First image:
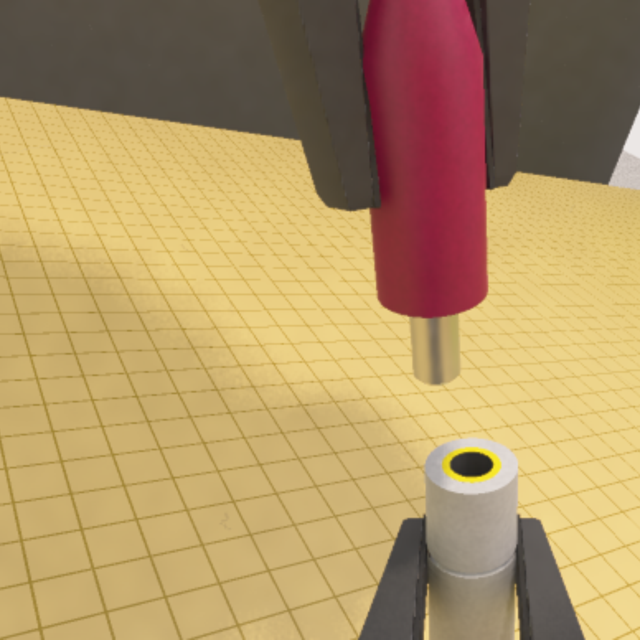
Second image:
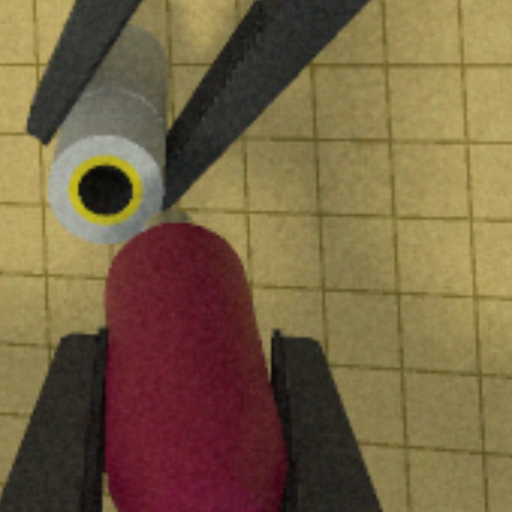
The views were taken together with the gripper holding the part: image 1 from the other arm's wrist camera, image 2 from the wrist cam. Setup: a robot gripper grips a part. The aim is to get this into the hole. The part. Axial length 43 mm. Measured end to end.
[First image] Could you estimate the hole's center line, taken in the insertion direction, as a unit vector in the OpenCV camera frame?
[0.00, 0.95, 0.32]
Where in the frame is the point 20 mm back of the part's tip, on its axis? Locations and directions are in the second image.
(182, 345)
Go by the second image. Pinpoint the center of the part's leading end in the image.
(169, 234)
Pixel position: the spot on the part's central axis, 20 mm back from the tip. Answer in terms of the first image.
(428, 213)
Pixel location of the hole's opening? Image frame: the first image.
(471, 464)
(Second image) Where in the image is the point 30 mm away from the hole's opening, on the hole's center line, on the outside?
(83, 353)
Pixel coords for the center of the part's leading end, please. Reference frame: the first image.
(437, 376)
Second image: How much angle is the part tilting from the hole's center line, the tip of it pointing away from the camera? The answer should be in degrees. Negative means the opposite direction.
3.4
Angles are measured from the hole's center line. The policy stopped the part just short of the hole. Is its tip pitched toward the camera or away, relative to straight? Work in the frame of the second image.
Its tip is pitched away from the camera.
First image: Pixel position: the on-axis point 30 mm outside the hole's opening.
(471, 246)
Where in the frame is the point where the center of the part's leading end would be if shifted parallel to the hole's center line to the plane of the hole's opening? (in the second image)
(172, 157)
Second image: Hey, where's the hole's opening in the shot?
(105, 190)
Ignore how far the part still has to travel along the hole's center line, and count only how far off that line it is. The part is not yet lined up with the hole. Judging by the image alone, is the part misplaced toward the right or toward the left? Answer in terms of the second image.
Toward the right
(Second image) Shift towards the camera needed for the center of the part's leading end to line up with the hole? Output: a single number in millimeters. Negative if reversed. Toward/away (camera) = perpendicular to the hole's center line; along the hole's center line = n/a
-4.3
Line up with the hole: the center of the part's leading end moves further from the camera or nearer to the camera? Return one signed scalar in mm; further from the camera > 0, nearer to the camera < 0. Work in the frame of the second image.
4.3
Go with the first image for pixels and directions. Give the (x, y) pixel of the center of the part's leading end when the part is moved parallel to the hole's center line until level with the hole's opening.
(439, 498)
